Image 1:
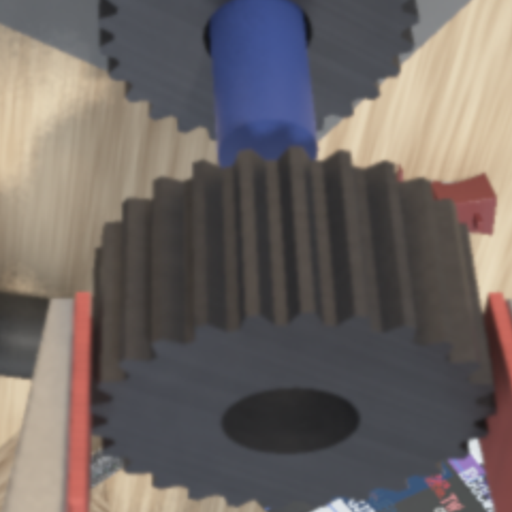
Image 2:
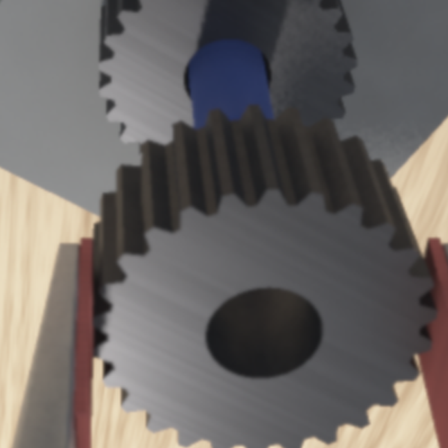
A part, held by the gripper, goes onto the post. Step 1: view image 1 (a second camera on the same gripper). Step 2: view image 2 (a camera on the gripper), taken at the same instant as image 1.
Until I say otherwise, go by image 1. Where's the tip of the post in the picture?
(267, 153)
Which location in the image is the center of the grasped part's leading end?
(280, 264)
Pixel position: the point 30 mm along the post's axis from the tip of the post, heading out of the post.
(286, 370)
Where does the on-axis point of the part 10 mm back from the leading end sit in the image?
(285, 344)
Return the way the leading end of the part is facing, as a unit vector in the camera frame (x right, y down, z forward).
[0.02, -0.79, 0.61]
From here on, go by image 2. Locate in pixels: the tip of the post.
(237, 150)
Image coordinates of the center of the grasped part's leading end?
(247, 239)
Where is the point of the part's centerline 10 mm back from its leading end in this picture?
(255, 286)
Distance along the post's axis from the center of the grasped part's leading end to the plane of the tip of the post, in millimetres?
17.8 mm
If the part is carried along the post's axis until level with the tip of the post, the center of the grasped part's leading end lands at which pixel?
(236, 161)
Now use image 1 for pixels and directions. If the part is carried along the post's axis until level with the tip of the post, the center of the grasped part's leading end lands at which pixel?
(269, 142)
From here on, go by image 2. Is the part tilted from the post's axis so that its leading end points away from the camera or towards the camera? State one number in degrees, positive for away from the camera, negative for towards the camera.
3
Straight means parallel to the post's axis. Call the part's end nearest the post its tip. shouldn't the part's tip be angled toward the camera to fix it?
yes
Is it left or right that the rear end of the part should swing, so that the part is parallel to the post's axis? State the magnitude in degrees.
1° left
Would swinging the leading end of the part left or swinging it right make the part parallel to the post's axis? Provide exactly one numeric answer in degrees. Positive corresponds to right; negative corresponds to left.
1
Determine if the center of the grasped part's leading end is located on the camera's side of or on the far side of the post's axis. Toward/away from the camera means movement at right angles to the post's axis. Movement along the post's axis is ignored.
far side
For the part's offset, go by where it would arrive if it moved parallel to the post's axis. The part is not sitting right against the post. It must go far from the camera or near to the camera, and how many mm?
Near to the camera, by 1.9 mm.
